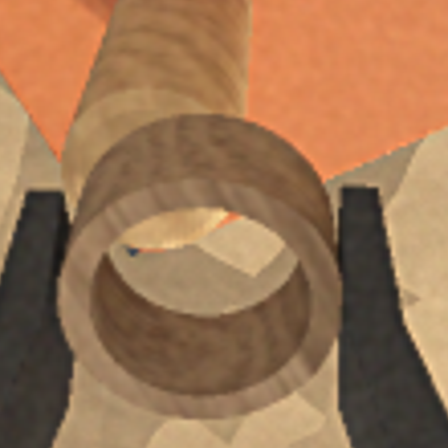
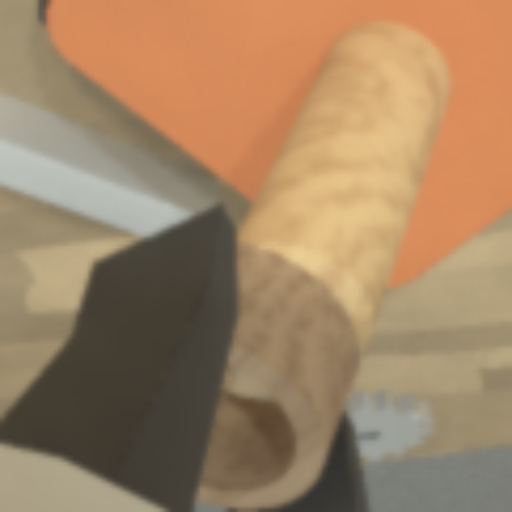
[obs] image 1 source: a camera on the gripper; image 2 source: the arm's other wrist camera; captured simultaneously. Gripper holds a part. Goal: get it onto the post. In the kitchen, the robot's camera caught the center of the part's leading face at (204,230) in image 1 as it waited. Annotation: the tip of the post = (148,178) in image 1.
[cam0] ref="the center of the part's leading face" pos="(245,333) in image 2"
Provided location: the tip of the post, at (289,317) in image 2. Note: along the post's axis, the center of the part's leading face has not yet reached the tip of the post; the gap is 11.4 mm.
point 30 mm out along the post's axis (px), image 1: (120,308)
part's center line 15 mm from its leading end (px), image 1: (200,299)
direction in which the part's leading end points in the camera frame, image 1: [0.05, -0.55, 0.83]
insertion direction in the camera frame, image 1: [0.09, -0.55, 0.83]
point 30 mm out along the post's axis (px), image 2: (219,483)
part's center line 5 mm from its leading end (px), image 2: (232,359)
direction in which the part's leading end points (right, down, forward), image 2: [0.34, -0.66, 0.67]
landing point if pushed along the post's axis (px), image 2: (271,274)
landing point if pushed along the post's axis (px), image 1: (209,185)
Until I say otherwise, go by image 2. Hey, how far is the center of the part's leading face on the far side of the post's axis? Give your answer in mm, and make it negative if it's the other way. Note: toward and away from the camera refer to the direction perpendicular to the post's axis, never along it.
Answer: -6.3
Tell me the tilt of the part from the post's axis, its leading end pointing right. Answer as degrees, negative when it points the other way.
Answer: 1
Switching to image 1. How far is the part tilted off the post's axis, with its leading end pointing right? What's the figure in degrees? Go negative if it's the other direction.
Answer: -2
